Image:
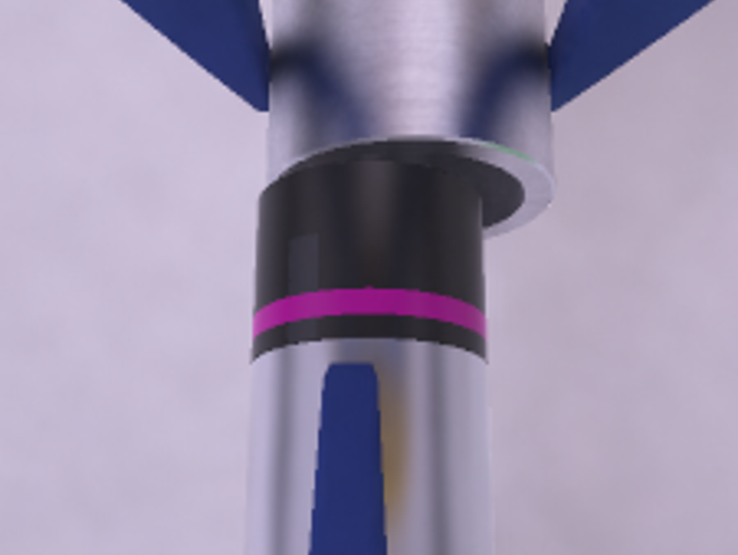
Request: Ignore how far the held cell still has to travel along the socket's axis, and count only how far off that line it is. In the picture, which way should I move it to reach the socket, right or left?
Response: right

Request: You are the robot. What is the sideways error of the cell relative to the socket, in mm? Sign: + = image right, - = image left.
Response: -4.8 mm

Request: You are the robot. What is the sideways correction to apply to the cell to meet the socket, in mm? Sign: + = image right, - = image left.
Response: +4.8 mm

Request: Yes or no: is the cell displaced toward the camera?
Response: Yes

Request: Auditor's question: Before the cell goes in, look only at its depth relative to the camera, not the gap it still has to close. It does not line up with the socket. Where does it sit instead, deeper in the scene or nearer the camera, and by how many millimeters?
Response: Nearer the camera, 4.9 mm

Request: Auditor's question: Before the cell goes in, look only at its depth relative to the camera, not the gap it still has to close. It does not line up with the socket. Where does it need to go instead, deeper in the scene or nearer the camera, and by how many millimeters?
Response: Deeper in the scene, 4.9 mm
